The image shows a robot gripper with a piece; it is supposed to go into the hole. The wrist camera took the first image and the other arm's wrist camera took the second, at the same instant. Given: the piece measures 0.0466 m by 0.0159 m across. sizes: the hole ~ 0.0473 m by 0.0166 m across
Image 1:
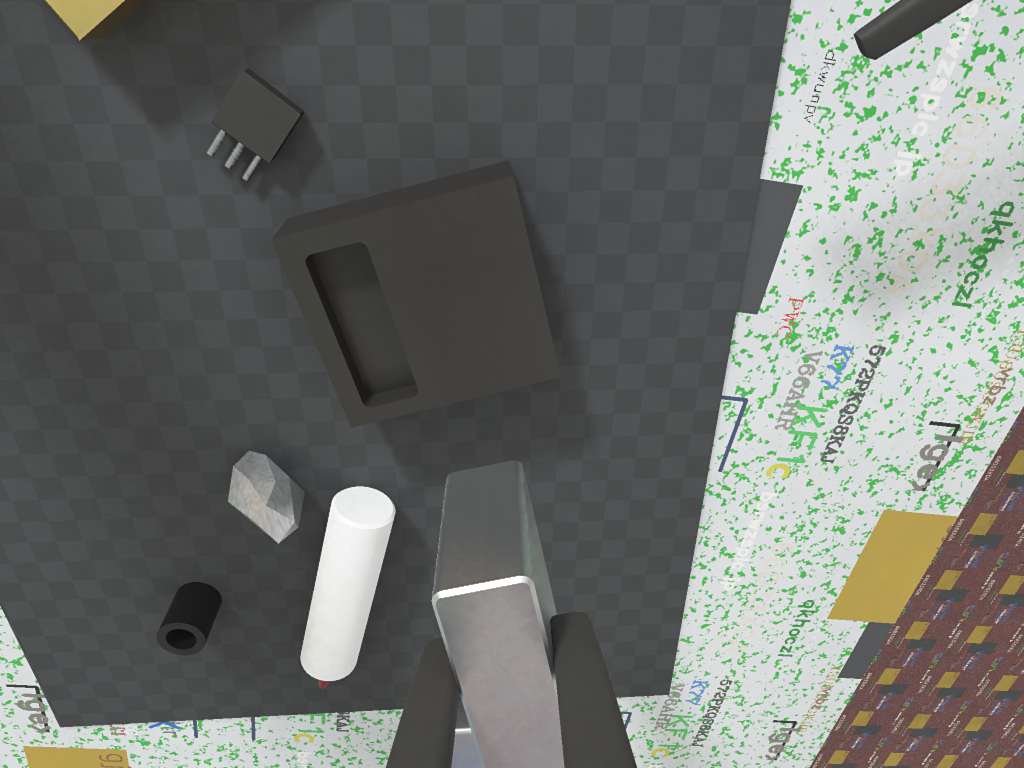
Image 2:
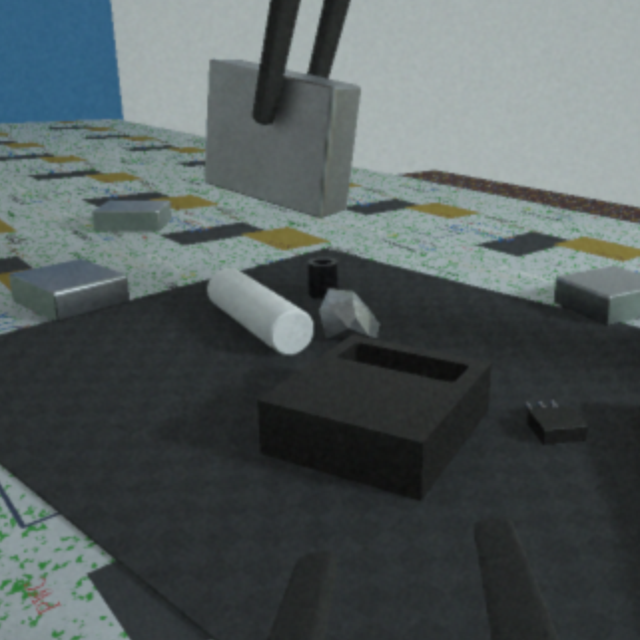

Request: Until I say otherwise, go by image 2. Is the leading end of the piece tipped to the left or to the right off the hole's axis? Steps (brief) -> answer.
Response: Leading end at (274, 196)
30 mm back along its center line: (282, 102)
If it were straight, that would be at (270, 100)
The difference has a component of 12.2 px to the right
At about 3.3 px/mm, that's 12.2 / 3.3 = 3.7 mm
Its back end leans asin(3.7 / 30) = 7° that way, so its leading end points to the left
Answer: Left
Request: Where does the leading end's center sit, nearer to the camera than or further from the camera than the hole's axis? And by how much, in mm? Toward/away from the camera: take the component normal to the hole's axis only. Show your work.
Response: Image 2: leading end at (274, 196), hole at (402, 361)
Image 1: leading end at (506, 559), hole at (364, 330)
Let g be the gap along the axis, d the offset away from image 2's camera, and s the offset to the right in image 2
s ≈ -43.2 mm
In image 2 it looks 52.3 mm out along the axis: 0.91 g + 0.41 d + 0.04 s = 52.3
In image 1 it looks 38.5 mm out along the axis: 0.43 g + 0.81 d - 0.4 s = 38.5
Solving: g = 62.5 mm, d = -7.0 mm
Answer: Nearer, 7.0 mm
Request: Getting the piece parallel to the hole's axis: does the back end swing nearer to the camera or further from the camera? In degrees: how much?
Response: Further, 4 degrees
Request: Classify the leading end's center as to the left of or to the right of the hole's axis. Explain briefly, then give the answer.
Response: Leading end at (274, 196), hole at (402, 361)
Gap along the axis ≈ 62.4 mm
Pushed straight in, it lands at (281, 371)
Its miss has a component of 120.6 px to the left
Scale that way ≈ 2.79 px/mm
Offset = 120.6 / 2.79 = 43.2 mm
Answer: Left
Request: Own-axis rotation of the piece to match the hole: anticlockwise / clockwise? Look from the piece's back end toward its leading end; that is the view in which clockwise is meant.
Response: Anticlockwise
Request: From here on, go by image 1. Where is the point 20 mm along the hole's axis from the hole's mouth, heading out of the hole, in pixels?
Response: (355, 363)
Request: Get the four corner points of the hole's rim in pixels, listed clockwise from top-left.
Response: (302, 256), (364, 240), (420, 395), (365, 409)
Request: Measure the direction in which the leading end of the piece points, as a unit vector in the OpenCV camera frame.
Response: [-0.03, -0.36, 0.93]
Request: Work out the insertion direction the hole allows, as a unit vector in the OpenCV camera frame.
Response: [-0.06, -0.48, 0.87]
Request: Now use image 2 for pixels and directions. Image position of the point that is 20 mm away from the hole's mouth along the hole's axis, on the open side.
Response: (403, 310)
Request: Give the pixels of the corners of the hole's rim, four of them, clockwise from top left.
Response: (334, 357), (356, 341), (470, 365), (454, 383)
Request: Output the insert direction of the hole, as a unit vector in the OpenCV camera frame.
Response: [-0.02, 0.95, 0.32]
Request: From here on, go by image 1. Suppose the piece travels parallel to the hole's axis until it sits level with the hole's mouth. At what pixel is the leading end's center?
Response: (494, 409)
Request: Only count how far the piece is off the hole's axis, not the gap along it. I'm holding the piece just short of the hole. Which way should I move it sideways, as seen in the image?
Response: Left.
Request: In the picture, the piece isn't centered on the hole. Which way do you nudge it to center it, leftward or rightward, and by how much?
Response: Leftward, 37.9 mm
